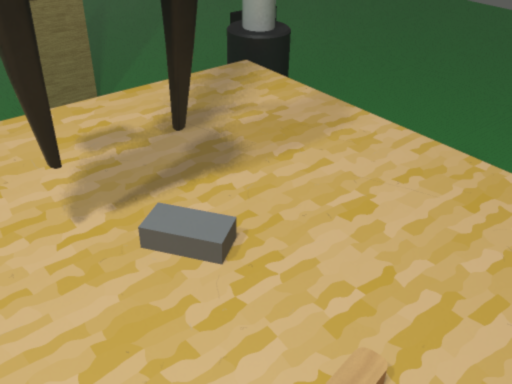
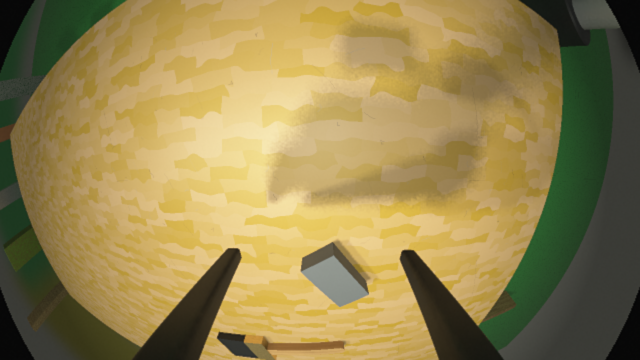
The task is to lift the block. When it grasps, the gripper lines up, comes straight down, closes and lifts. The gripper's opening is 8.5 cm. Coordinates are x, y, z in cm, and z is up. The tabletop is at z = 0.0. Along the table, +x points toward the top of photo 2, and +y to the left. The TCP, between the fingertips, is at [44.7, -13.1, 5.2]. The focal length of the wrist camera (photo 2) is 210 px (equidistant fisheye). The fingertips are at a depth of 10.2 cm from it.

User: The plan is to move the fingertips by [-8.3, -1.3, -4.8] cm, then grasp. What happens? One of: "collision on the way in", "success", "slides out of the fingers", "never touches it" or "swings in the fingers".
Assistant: slides out of the fingers

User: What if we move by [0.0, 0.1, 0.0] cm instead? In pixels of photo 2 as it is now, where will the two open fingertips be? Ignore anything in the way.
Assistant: [239, 253] and [399, 255]
